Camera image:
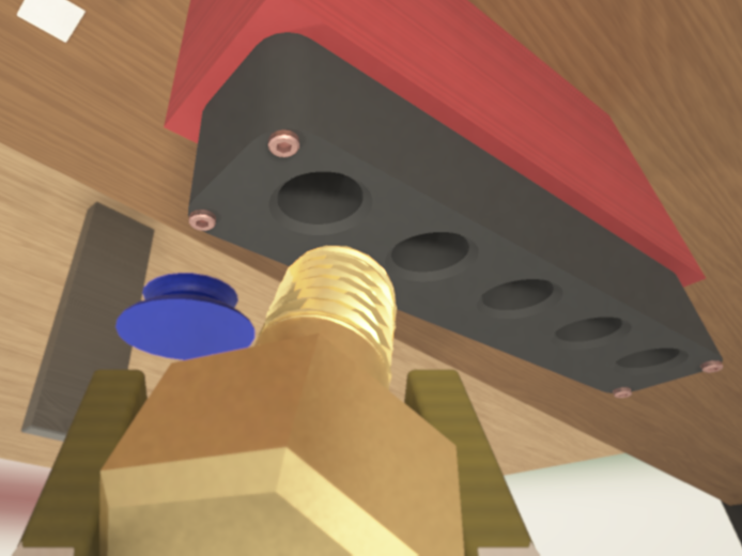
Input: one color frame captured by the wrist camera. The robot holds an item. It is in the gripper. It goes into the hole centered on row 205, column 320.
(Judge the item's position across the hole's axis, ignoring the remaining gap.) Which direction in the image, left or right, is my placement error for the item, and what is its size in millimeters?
Right, 2.5 mm

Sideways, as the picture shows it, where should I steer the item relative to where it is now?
Further left

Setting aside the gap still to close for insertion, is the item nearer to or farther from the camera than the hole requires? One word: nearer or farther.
nearer

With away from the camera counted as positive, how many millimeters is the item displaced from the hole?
-20.3 mm

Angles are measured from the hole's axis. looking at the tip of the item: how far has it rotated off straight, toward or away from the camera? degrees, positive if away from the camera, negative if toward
+30°

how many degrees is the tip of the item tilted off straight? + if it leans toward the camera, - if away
-30°

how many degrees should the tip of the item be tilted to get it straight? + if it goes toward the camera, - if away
+30°

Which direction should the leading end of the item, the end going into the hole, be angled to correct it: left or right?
left
